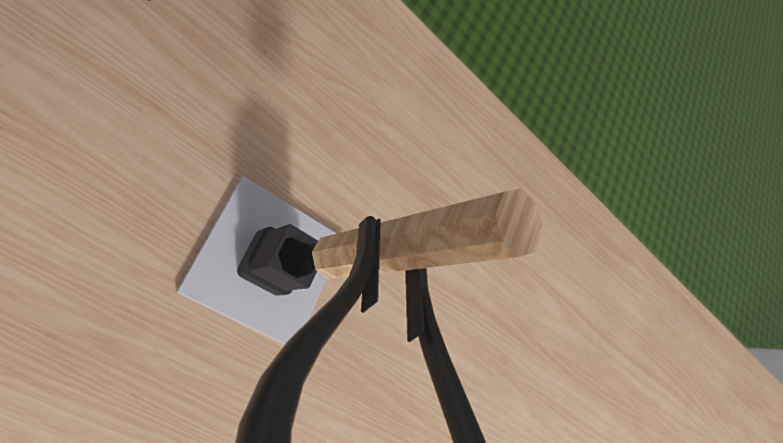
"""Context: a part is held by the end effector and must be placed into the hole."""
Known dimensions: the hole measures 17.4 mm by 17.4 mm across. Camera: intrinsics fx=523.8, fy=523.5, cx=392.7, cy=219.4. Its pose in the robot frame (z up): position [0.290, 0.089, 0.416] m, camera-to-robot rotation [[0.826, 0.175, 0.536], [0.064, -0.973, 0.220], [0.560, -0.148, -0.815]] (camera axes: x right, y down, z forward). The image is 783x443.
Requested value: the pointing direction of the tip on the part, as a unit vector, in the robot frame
[-0.04, -0.01, -1.00]
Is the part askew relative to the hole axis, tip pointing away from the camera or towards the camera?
towards
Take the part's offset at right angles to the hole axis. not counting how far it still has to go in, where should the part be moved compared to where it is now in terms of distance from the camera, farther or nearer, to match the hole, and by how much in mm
nearer, 5.2 mm
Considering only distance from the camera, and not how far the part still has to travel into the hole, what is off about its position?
It is too far from the camera
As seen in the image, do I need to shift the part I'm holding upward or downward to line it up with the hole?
upward
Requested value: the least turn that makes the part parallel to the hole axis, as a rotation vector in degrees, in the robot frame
[0, -2, 0]
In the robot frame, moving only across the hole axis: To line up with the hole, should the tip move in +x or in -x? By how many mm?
-x, 5.9 mm
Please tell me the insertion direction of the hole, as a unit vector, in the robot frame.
[0.00, 0.00, -1.00]
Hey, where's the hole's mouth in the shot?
(299, 256)
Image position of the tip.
(332, 256)
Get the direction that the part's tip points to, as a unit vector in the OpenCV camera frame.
[-0.59, 0.15, 0.79]
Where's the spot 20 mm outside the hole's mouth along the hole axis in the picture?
(320, 251)
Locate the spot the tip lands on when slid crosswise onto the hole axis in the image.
(319, 251)
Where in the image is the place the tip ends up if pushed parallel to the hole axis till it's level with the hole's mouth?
(311, 260)
